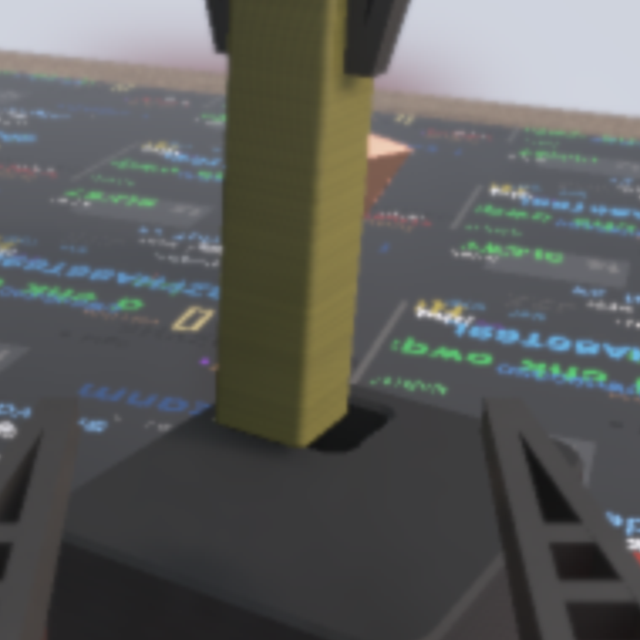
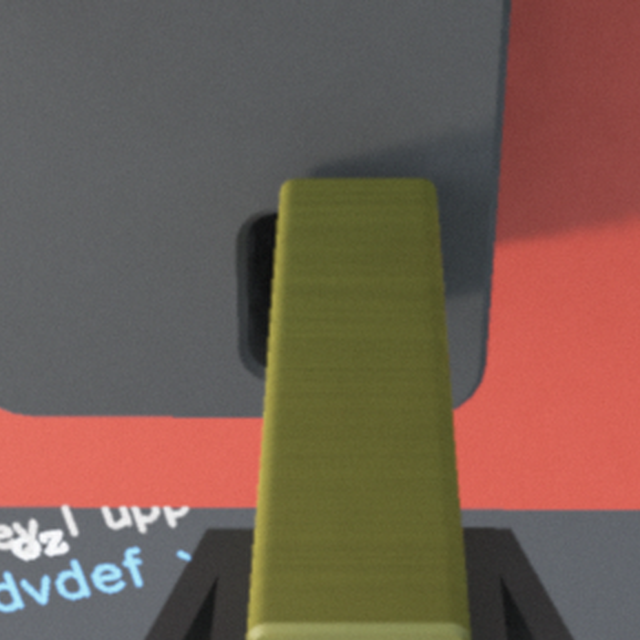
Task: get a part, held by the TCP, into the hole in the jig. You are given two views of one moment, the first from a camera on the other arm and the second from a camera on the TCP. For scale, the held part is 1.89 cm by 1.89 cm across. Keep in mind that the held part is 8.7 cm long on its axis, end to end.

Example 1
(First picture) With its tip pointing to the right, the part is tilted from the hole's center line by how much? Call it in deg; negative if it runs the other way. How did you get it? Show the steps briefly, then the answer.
Tip at (281, 418)
50 mm back along its center line: (297, 152)
If it were straight, that would be at (295, 150)
The difference has a component of 1.4 px to the right
At about 5.94 px/mm, that's 1.4 / 5.94 = 0.2 mm
Its tail end leans asin(0.2 / 50) = 0° that way
Answer: 0
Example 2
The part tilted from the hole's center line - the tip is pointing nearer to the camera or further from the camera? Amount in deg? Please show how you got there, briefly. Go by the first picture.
If it were straight, the part would be seen about 65° from end-on
It's seen about 64° from end-on
Its tail end leans 65 - 64 = 1° nearer to the camera, so its tip points further from the camera
Answer: Further, 1°
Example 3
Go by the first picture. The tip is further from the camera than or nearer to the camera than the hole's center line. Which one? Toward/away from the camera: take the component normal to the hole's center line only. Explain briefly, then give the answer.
The first picture: tip at (281, 418), hole at (315, 416)
The second picture: tip at (358, 246), hole at (336, 298)
Let g be the gap along the axis, d the offset away from the first picture's camera, and s the offset to the right in the first picture
s ≈ -6.3 mm
In the first picture it looks -0.9 mm out along the axis: 0.91 g + 0.42 d + 0.01 s = -0.9
In the second picture it looks -6.4 mm out along the axis: 0.5 g + 0.77 d + 0.39 s = -6.4
Solving: g = 2.1 mm, d = -6.5 mm
Answer: Nearer
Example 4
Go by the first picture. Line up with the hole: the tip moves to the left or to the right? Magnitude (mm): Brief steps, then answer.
Tip at (281, 418), hole at (315, 416)
Gap along the axis ≈ 2.0 mm
Pushed straight in, it lands at (280, 428)
Its miss has a component of 33.7 px to the left
Scale that way ≈ 5.34 px/mm
Offset = 33.7 / 5.34 = 6.3 mm
Answer: Right, 6.3 mm
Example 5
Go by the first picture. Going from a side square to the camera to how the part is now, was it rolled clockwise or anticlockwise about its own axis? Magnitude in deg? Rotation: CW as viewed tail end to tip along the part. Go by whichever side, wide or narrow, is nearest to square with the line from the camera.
Clockwise, 28°
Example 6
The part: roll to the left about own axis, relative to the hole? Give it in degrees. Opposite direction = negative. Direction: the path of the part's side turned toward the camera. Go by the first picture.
-1
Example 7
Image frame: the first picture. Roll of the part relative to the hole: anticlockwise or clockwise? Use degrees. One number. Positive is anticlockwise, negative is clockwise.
1
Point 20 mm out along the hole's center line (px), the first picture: (321, 317)
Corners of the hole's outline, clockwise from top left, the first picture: (231, 421), (292, 382), (395, 410), (340, 454)
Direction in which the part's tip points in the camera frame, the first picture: [-0.05, 0.90, 0.43]
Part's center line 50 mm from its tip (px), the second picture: (358, 473)
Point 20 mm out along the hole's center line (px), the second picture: (337, 383)
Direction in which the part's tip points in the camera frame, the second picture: [0.01, -0.59, 0.81]
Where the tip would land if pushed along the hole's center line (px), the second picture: (358, 238)
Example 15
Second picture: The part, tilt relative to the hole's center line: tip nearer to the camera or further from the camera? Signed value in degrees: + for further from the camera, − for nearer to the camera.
1
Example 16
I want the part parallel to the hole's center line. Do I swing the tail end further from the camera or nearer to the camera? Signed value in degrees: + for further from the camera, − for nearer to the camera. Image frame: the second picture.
1
